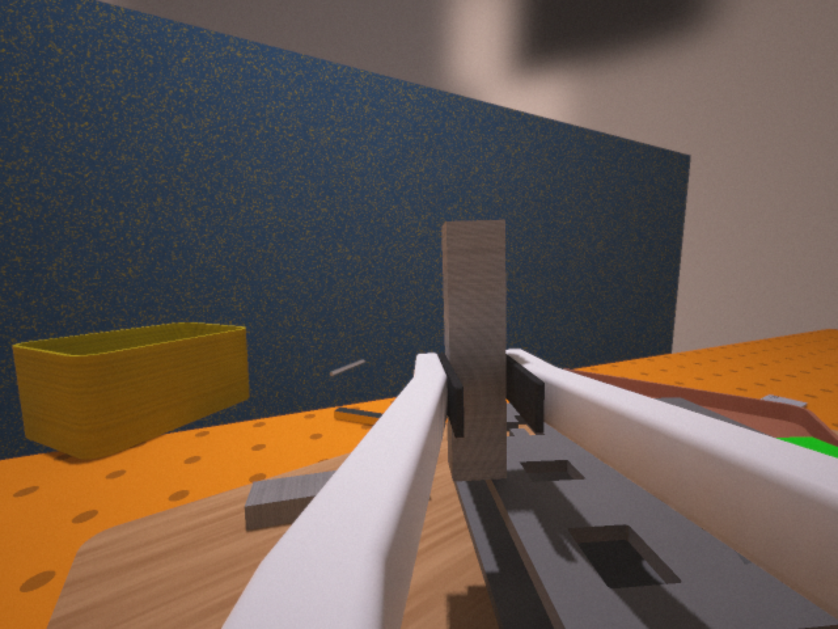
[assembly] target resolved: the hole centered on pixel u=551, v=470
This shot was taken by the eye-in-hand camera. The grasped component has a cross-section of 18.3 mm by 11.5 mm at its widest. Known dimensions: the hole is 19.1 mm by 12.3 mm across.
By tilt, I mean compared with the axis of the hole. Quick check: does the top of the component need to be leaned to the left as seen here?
No.

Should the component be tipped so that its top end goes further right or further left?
right

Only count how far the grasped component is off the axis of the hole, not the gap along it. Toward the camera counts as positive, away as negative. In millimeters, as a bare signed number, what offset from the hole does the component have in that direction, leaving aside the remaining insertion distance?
11.1

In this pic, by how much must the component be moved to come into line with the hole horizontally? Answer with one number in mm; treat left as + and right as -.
-25.7 mm
